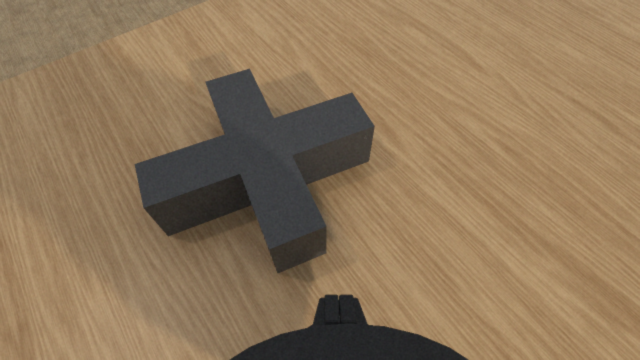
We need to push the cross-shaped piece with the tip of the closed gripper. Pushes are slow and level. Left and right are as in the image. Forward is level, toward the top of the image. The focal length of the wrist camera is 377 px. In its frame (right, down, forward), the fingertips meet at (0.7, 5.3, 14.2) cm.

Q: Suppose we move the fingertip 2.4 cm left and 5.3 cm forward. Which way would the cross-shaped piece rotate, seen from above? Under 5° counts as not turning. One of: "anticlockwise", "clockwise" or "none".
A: none

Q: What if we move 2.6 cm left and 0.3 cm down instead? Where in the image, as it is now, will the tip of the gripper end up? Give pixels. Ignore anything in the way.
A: (269, 321)
